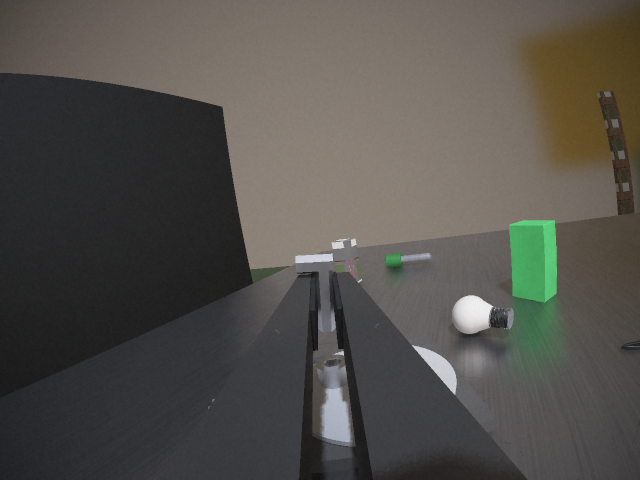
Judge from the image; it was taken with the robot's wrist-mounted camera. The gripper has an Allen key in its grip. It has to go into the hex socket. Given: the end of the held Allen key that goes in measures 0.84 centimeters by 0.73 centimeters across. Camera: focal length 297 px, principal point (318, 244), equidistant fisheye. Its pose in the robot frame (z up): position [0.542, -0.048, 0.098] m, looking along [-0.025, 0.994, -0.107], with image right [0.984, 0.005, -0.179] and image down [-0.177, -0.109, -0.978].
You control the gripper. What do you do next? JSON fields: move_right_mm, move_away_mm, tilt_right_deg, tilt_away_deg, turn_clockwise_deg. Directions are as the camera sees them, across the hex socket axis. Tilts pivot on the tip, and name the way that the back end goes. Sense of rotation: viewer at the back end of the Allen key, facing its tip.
{"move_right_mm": -0.7, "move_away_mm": 4.9, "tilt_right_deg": -6, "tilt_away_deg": 9, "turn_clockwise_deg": -1}

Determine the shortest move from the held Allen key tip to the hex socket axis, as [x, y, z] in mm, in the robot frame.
[-0.9, 4.9, 0.0]

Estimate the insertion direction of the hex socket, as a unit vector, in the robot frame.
[0.00, 0.00, -1.00]

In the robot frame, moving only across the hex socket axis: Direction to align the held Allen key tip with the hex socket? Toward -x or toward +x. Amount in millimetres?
-x, 0.9 mm

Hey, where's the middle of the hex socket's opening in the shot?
(332, 362)

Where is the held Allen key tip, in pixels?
(327, 329)

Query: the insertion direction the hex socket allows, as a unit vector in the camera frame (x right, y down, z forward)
[0.18, 0.98, 0.11]

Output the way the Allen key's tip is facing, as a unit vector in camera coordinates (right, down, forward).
[0.06, 0.96, 0.26]

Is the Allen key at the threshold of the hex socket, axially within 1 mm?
no

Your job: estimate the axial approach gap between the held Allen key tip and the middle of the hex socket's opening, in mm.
21.1 mm

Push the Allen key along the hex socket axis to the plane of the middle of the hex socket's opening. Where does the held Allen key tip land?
(334, 366)
